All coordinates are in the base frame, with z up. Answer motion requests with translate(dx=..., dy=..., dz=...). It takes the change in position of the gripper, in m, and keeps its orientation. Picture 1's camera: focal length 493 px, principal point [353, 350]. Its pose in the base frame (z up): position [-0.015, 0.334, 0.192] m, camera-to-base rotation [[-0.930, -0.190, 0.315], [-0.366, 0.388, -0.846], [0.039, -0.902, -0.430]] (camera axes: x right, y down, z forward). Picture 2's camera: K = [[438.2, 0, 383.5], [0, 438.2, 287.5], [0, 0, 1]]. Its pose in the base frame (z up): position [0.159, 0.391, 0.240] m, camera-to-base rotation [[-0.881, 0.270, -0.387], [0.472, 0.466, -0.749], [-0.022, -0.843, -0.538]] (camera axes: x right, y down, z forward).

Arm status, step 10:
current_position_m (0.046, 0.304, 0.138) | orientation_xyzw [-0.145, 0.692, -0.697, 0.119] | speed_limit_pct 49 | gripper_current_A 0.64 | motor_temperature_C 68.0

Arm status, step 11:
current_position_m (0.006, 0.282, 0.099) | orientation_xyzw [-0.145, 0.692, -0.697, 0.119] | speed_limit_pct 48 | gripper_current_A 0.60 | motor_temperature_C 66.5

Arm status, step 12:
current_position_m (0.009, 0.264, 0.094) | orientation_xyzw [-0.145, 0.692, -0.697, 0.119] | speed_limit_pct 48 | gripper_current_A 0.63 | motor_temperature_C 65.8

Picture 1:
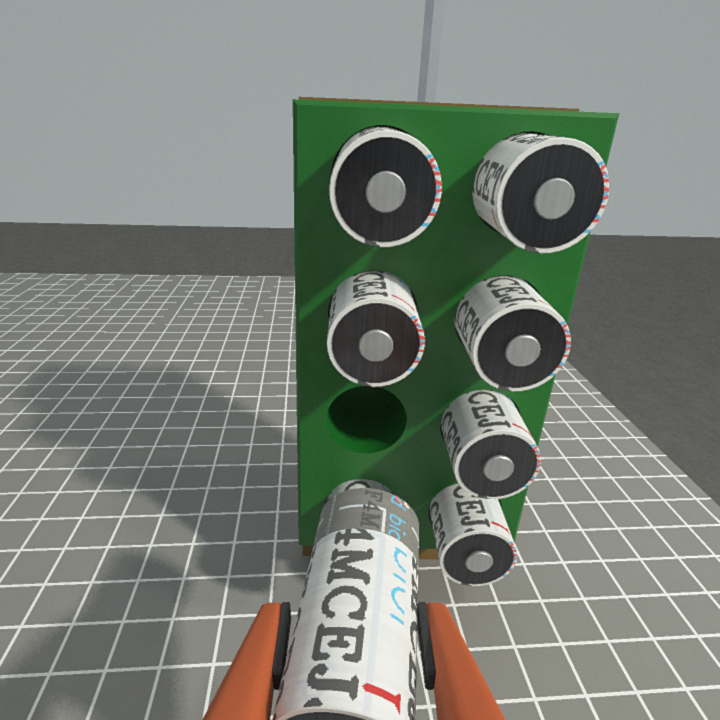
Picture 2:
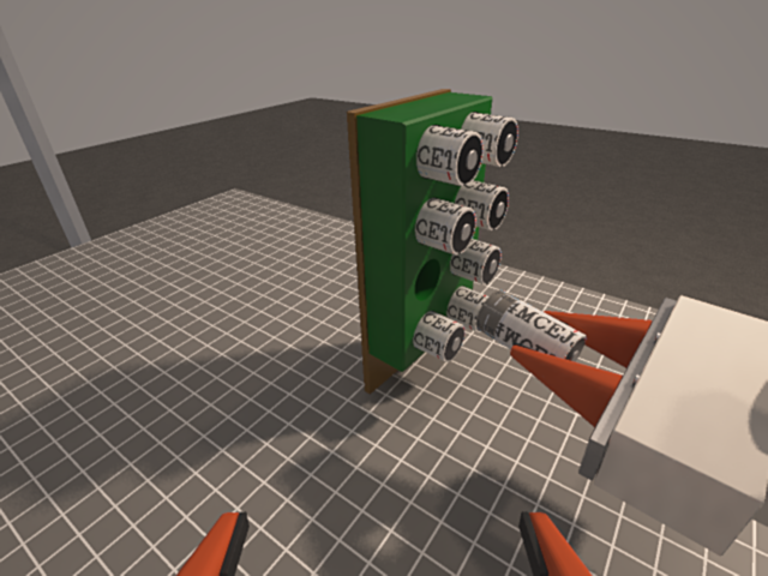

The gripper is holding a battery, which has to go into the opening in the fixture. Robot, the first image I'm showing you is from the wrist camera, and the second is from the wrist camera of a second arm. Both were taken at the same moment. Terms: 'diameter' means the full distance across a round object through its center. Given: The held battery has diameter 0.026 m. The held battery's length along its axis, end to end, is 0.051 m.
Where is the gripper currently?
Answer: (0.009, 0.264, 0.094)
